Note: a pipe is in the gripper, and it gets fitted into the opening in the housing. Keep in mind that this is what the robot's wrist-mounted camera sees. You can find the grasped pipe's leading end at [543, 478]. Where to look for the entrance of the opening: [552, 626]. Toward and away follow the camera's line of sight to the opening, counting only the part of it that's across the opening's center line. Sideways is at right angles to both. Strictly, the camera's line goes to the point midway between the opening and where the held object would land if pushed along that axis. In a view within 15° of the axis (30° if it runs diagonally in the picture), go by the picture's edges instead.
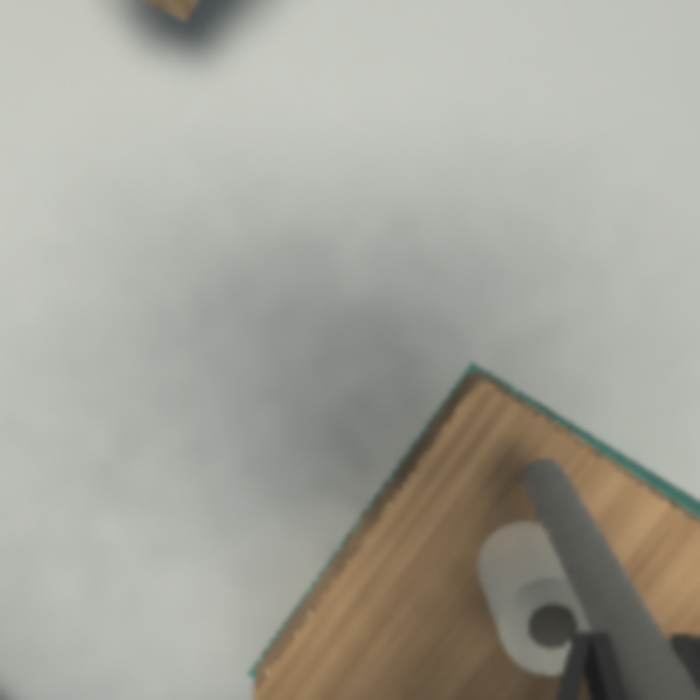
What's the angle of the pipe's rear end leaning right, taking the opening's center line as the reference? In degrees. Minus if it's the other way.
-1
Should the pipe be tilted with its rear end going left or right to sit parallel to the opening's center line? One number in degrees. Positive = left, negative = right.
-1
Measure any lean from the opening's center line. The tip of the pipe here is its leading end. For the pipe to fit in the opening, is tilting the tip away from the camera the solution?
Yes
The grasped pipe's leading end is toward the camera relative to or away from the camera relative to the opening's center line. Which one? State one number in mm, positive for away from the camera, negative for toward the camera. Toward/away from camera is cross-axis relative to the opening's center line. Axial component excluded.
-21.5
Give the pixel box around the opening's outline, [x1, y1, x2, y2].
[527, 603, 577, 649]
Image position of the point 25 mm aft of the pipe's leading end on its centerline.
[575, 536]
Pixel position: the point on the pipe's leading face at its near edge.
[534, 460]
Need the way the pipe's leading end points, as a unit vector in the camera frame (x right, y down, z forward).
[0.07, -0.27, 0.96]
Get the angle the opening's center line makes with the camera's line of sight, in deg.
24
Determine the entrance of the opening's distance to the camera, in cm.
20.0 cm
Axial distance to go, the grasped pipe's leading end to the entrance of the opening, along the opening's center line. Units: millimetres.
0.3 mm
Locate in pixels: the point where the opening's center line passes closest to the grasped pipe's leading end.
[552, 627]
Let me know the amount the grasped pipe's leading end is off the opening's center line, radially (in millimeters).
23.4
